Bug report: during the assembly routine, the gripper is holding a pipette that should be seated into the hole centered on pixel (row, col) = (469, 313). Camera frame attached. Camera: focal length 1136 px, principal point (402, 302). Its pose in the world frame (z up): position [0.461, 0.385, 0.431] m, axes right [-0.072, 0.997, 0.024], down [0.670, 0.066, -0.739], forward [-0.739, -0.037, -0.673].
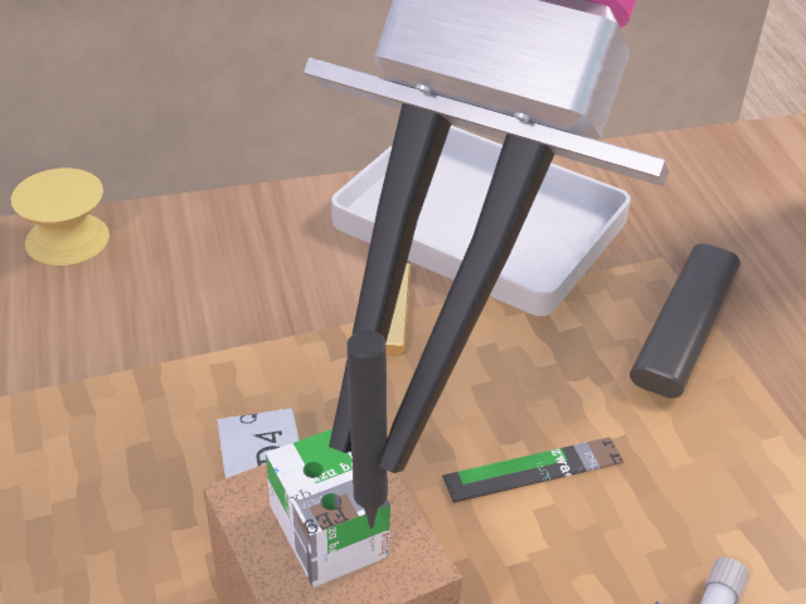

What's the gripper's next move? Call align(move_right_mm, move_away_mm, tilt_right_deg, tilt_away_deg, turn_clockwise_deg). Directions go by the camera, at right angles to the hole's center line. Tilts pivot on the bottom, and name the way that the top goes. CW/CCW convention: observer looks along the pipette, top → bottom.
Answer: align(-21.0, 27.3, 1, 1, 0)
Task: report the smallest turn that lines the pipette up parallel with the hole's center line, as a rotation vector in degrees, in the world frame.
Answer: [-1, -1, 0]
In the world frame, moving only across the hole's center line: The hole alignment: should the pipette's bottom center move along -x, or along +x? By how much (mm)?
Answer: 24.4 mm -x
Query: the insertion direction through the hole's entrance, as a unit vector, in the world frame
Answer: [0.00, 0.00, -1.00]
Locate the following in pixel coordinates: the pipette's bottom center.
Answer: (371, 527)
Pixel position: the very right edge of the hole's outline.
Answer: (323, 469)
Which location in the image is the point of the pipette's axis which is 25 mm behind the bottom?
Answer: (370, 484)
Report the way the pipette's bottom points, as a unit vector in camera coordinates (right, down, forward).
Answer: [0.00, 0.73, 0.68]
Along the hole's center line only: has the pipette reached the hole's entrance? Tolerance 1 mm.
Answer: Yes
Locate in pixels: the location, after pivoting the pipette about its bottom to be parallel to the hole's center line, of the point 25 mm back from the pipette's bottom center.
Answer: (371, 483)
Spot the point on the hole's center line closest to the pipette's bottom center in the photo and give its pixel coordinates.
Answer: (313, 469)
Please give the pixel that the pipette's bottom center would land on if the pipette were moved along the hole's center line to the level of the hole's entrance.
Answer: (371, 527)
